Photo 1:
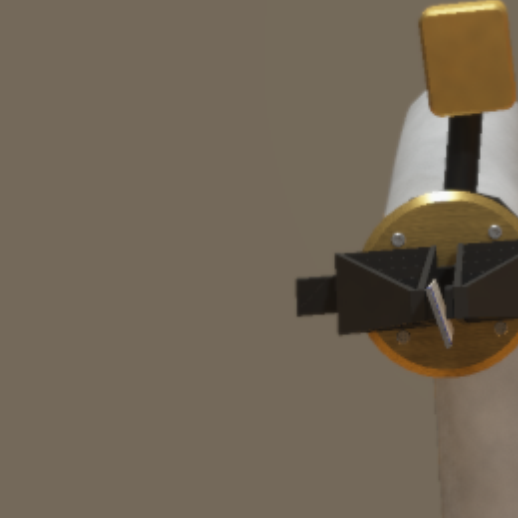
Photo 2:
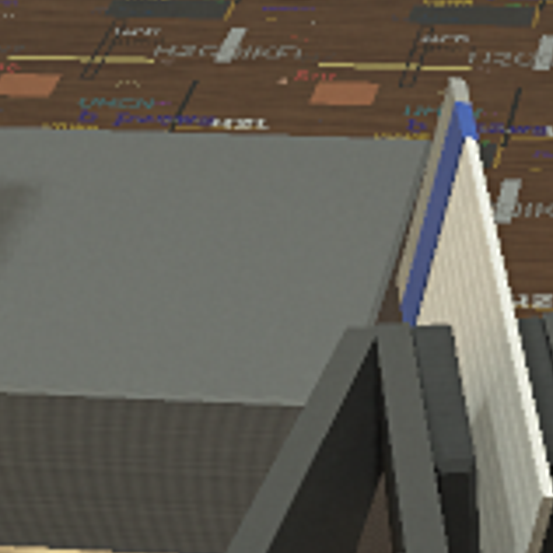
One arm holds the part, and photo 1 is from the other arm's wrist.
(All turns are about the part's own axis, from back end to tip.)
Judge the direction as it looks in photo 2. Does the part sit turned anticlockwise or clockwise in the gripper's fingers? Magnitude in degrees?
clockwise, 16°

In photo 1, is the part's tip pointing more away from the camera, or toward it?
toward

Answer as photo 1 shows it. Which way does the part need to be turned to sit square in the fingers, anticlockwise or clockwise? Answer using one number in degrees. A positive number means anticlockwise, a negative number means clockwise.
-16
